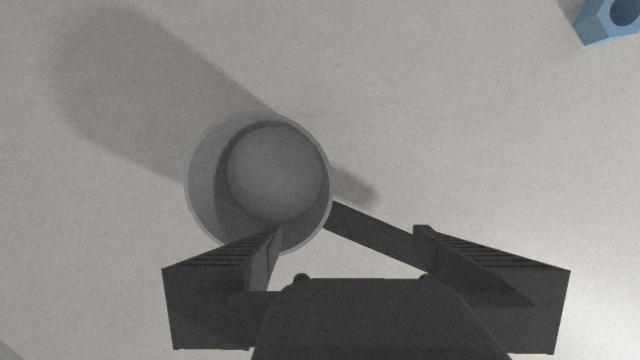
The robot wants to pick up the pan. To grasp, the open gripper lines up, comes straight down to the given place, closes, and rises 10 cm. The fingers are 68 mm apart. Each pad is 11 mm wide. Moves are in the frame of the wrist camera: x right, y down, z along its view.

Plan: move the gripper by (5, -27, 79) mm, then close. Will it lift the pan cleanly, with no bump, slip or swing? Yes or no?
Yes
